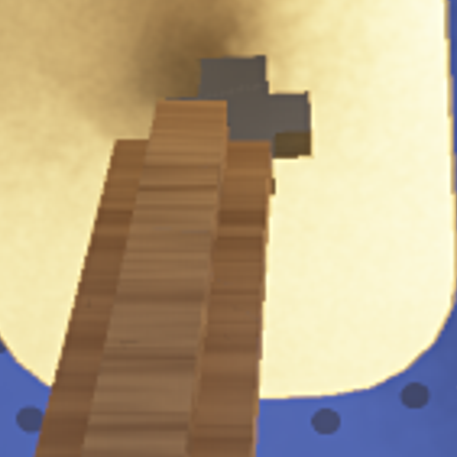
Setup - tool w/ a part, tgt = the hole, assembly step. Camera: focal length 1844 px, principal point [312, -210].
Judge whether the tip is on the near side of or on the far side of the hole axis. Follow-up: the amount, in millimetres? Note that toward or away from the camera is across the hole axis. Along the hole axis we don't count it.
1 mm to the far side

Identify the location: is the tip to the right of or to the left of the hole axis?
Left

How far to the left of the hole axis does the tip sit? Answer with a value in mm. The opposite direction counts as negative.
3

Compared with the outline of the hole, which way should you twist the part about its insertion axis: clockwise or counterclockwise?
Twist it counterclockwise.

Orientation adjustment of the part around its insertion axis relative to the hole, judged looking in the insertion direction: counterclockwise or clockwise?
counterclockwise
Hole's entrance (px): [235, 128]
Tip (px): [193, 172]
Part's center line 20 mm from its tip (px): [172, 311]
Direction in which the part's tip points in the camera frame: [0.00, -0.23, 0.97]
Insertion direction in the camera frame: [0.00, -0.23, 0.97]
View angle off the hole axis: 24.0 degrees
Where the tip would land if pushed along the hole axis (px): [199, 133]
